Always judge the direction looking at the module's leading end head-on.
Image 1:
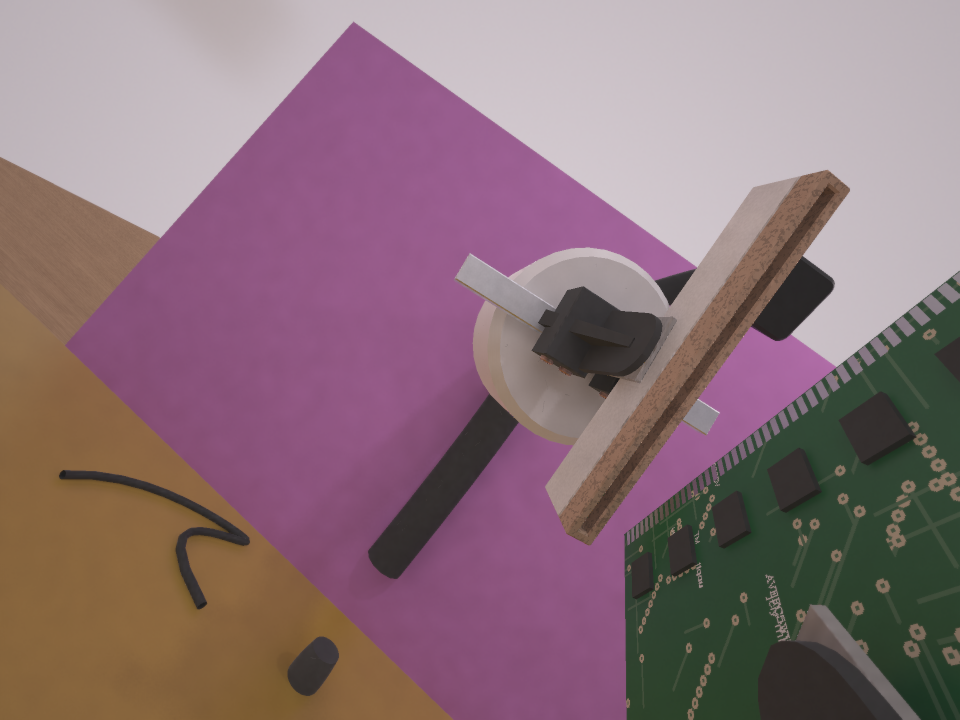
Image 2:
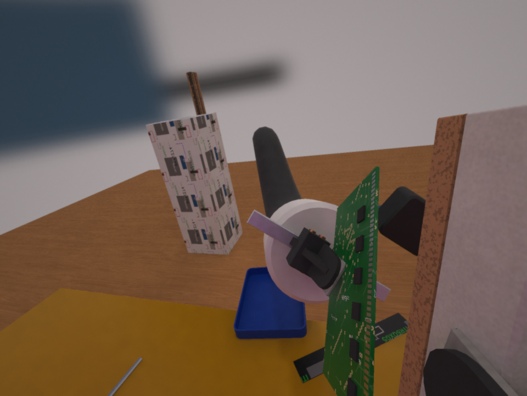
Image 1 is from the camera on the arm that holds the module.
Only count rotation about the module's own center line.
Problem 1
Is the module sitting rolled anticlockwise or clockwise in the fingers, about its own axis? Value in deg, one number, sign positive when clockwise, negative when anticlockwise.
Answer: -17
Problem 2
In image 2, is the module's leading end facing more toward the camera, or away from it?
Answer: toward
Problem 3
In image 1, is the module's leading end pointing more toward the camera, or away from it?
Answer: away
